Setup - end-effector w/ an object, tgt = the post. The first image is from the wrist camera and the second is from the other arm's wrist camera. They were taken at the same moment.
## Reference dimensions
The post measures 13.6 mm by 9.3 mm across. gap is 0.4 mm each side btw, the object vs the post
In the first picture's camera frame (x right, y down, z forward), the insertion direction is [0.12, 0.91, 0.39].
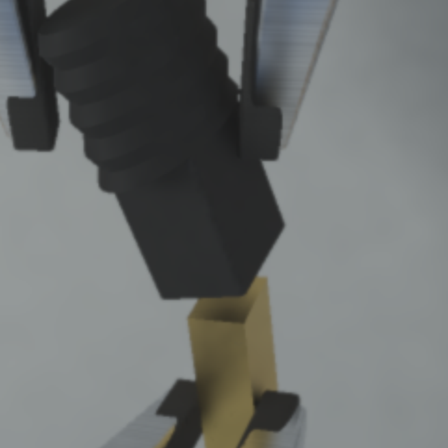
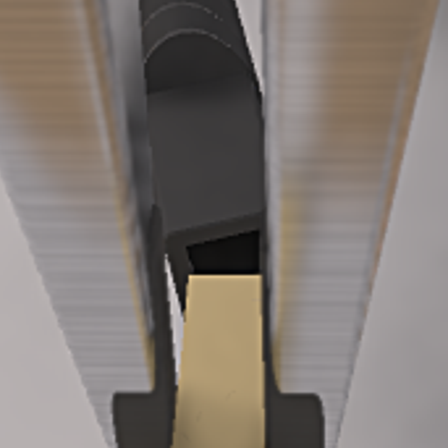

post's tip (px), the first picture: (228, 297)
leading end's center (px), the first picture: (225, 261)
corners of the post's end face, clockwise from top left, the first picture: (213, 272), (267, 277), (244, 323), (187, 318)
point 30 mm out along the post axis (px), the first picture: (208, 125)
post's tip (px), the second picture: (232, 317)
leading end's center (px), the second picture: (236, 276)
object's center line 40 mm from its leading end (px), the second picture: (183, 60)
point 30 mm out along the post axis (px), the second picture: (243, 152)
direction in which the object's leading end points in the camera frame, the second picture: [0.20, 0.82, -0.54]
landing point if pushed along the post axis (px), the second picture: (234, 316)
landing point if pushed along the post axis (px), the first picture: (229, 297)
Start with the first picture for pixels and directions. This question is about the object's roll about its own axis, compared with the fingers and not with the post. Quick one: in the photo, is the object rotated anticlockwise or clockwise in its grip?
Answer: It's rotated clockwise in its grip.
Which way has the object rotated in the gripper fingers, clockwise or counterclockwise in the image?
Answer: Clockwise
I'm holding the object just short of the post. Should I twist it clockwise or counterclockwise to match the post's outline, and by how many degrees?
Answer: Counterclockwise, 6 degrees.
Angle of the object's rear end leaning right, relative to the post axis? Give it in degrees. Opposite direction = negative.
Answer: -14
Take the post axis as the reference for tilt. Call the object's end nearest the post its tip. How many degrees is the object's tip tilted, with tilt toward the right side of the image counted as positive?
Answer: 14°
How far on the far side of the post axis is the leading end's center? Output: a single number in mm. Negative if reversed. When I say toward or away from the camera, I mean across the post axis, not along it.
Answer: -0.2
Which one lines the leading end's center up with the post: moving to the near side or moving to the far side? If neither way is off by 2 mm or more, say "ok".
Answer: ok
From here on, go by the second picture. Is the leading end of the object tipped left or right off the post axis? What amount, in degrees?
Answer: right, 13°
